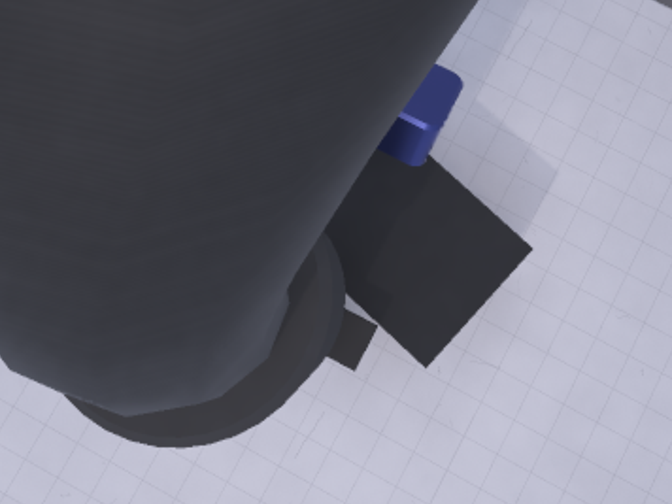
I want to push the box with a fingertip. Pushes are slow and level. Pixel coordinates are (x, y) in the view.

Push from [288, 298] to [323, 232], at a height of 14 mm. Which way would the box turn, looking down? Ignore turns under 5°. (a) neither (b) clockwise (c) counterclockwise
b
